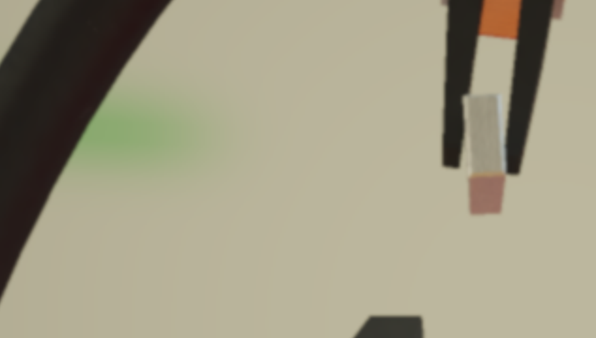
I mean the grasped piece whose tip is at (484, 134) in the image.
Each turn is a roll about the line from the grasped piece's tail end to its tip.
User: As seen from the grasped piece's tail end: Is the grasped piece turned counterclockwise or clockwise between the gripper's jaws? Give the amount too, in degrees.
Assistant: Clockwise, 9.7 deg
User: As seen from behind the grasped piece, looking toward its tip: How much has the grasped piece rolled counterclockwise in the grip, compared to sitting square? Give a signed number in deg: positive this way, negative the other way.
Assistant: -9.7
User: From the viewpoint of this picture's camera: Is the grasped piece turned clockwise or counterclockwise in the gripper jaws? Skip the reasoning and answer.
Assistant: Counterclockwise
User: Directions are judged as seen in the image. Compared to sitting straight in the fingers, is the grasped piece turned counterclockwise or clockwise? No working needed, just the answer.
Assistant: Counterclockwise
